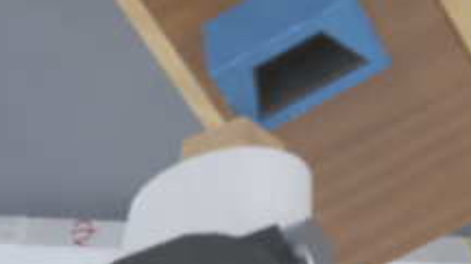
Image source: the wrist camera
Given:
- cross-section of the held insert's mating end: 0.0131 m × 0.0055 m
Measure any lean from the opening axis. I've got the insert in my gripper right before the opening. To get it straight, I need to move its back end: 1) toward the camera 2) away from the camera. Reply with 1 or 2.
1
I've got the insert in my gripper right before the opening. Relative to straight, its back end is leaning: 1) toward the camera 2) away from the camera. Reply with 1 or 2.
2
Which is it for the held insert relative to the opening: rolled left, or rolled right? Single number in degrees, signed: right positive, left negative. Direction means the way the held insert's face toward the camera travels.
+1.1
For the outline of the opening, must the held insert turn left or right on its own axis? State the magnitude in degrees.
1.1 deg left
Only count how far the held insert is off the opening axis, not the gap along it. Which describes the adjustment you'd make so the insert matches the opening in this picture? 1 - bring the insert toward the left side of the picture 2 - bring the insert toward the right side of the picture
2
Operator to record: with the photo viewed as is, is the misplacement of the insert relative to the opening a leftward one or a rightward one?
Leftward
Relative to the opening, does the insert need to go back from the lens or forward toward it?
Forward toward the lens, 6.7 mm.
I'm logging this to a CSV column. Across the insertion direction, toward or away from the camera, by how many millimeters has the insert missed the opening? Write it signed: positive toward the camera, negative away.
-6.7
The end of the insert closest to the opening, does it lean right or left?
It leans right.
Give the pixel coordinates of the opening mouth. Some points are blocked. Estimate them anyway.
(300, 70)
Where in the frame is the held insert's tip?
(225, 143)
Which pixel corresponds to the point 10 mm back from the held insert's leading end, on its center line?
(217, 201)
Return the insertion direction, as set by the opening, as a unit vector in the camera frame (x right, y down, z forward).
[-0.02, -0.33, 0.95]
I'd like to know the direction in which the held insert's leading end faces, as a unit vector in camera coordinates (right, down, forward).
[0.15, -0.42, 0.90]
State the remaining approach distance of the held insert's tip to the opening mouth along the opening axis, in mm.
1.4 mm
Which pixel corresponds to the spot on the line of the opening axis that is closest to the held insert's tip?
(302, 76)
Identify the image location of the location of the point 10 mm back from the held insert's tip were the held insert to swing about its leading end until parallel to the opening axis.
(233, 194)
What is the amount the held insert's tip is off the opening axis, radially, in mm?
12.7
